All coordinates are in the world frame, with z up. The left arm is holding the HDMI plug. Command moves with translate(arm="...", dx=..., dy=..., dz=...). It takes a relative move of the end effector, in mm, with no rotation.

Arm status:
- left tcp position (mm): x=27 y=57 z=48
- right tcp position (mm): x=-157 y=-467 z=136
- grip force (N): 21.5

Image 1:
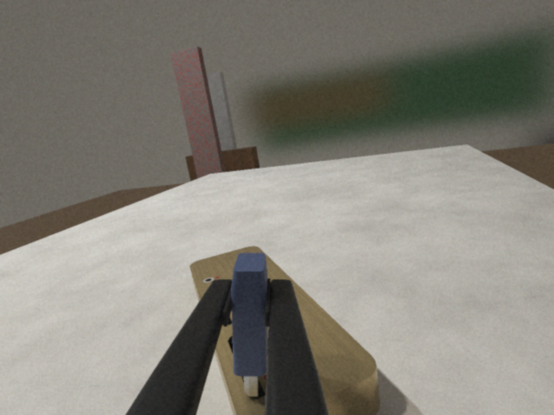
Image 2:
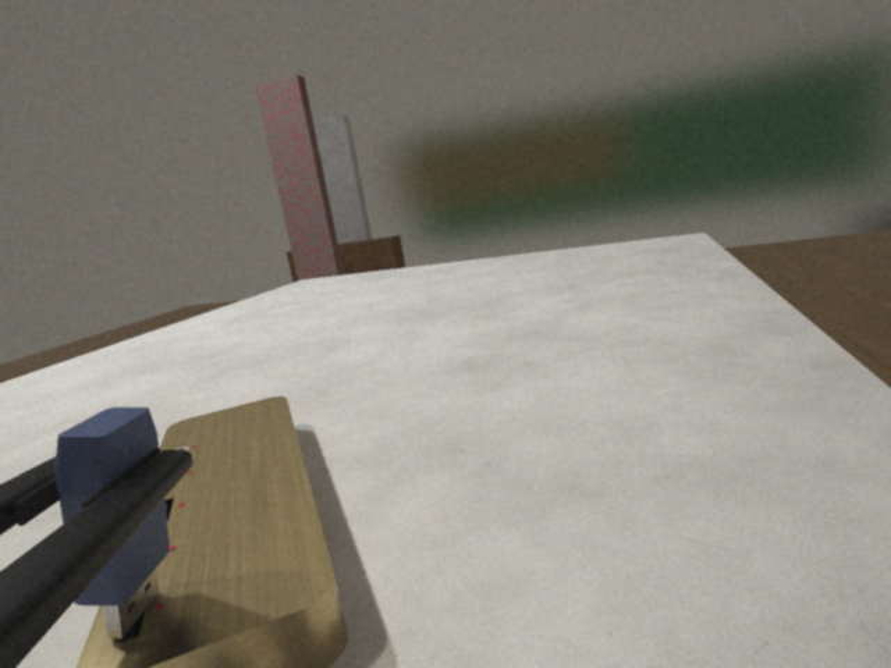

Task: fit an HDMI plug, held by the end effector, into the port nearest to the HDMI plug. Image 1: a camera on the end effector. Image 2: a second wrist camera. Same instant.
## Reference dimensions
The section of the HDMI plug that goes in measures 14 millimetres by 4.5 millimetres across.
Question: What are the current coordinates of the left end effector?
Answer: x=27 y=57 z=48

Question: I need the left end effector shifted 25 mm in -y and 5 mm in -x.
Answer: translate(arm="left", dx=-5, dy=-25, dz=0)

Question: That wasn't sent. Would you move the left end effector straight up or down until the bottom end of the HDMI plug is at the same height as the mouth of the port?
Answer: translate(arm="left", dx=0, dy=0, dz=-1)
